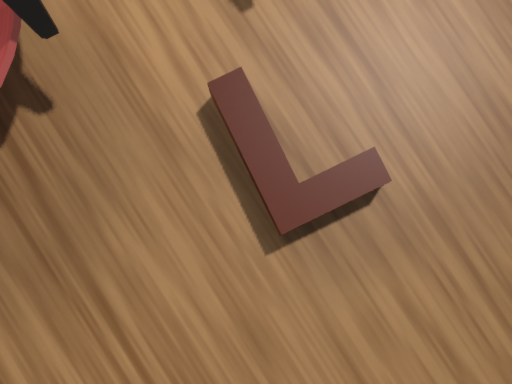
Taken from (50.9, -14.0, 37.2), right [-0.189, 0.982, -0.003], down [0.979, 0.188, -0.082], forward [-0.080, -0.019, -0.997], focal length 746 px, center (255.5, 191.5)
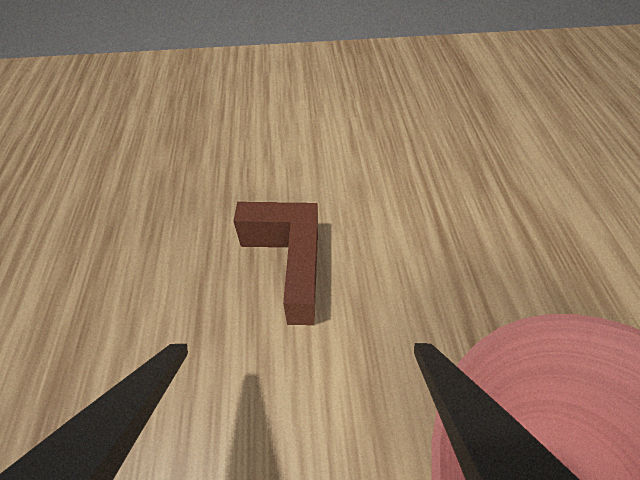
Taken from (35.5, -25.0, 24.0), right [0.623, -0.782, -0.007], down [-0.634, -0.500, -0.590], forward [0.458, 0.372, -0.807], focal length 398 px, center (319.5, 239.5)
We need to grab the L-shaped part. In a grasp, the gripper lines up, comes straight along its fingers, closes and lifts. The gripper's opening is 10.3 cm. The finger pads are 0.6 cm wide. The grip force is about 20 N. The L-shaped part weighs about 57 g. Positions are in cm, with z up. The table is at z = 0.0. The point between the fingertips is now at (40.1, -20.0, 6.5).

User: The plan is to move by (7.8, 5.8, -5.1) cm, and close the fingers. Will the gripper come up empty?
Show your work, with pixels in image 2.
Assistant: Open fingertips: (239, 241) and (386, 240)
Their height above the table: 1.4 cm
Way in: clear.
The fingers overlap it by 2.8 cm from their tips.
Width at the pads: 1.7 cm
Once gripped, the pads press on it head-on.
Weight: about 57 g
Center of mass: (290, 248)
The pads can hold that.
Answer: No.
